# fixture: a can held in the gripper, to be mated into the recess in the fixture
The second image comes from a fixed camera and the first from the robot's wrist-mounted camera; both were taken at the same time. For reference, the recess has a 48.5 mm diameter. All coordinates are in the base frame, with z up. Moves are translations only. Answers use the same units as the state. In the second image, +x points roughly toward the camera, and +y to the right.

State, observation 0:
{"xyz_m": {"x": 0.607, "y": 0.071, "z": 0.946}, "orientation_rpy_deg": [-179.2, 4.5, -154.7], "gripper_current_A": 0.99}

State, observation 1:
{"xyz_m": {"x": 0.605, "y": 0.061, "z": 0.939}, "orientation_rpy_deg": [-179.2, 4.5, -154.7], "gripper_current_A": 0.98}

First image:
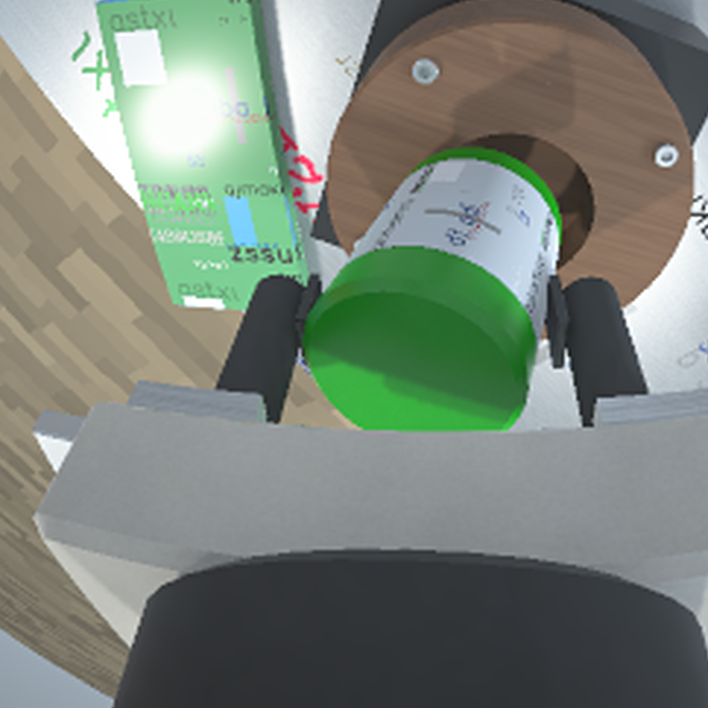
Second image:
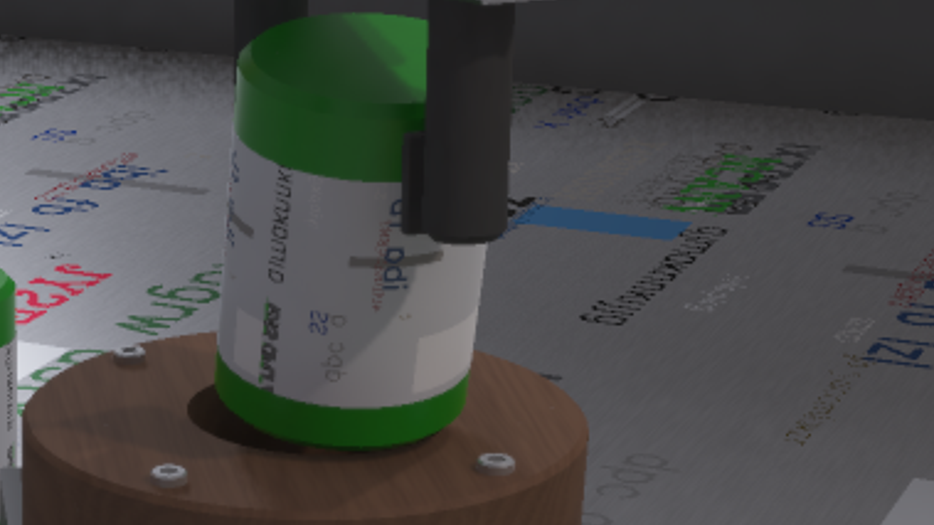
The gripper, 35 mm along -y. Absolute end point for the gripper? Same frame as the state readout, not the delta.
{"x": 0.605, "y": 0.026, "z": 0.939}
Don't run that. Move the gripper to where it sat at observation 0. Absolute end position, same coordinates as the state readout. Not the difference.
{"x": 0.607, "y": 0.071, "z": 0.946}
